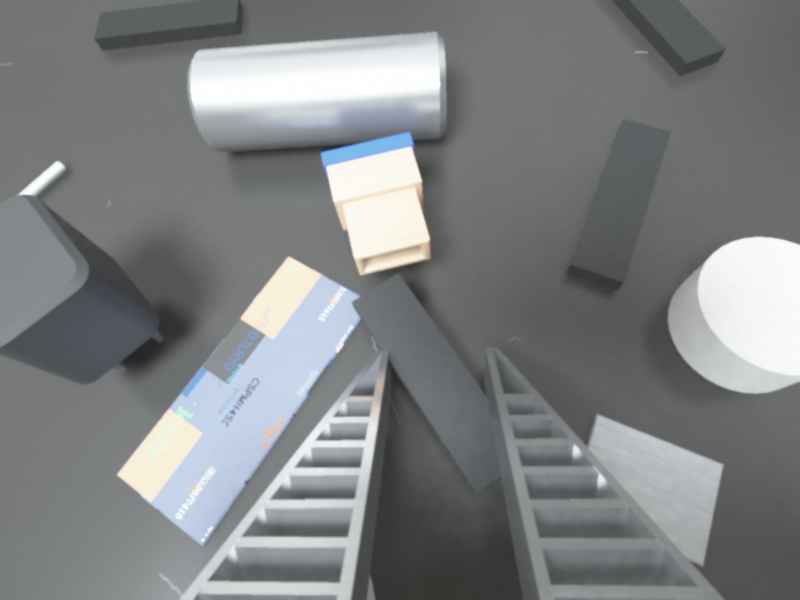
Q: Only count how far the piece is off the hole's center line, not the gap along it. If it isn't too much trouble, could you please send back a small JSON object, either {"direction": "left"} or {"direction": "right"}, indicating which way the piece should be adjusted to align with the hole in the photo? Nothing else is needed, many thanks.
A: {"direction": "right"}

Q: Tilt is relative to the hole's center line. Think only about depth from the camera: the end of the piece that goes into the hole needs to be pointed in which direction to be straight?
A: Away from the camera

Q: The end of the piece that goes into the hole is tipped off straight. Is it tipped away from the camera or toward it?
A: toward

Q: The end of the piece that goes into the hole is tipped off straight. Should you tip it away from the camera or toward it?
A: away

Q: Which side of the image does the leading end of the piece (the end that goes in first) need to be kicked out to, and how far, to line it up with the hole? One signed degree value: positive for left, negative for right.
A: -20°

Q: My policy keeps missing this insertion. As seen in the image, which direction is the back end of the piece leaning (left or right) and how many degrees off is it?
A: Right, 20 degrees

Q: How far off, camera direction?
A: 8.7 mm too far from the camera.

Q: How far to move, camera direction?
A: 8.7 mm toward the camera.
